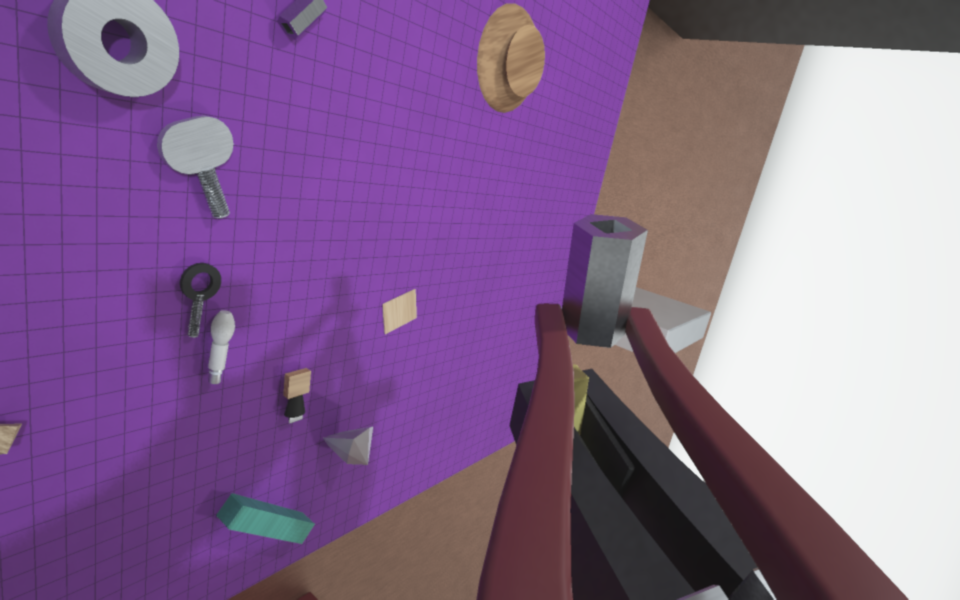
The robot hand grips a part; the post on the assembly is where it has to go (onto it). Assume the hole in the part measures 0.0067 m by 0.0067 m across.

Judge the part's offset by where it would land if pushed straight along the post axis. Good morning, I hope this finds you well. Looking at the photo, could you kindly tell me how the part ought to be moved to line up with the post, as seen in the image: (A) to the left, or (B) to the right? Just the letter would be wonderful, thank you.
A
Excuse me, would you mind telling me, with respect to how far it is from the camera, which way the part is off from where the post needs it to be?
Too far from the camera
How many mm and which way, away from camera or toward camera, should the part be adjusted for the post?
2 mm toward the camera.
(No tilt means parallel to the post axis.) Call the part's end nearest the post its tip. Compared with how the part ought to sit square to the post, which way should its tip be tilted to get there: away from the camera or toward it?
Toward it
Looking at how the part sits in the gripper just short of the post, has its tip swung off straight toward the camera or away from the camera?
Its tip has swung 1.9° away from the camera.
